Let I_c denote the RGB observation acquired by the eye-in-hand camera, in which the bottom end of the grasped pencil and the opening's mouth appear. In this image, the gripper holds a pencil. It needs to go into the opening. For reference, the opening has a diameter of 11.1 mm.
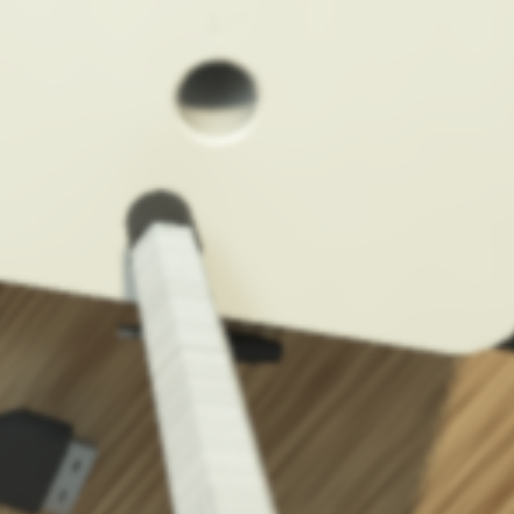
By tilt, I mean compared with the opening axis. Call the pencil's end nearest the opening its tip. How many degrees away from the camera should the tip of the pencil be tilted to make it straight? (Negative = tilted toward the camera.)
-5.2°
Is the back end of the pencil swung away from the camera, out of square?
No
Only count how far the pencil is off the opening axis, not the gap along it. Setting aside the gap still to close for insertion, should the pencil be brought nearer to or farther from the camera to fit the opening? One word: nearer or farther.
nearer
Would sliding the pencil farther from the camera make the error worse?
Yes
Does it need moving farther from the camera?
No.
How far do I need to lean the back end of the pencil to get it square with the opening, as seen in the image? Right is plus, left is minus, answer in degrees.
-2.9°
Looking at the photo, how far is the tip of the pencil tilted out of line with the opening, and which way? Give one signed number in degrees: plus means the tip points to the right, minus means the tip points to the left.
-2.9°
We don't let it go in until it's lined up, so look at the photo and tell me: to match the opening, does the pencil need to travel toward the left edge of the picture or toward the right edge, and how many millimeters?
Toward the right edge, 10.1 mm
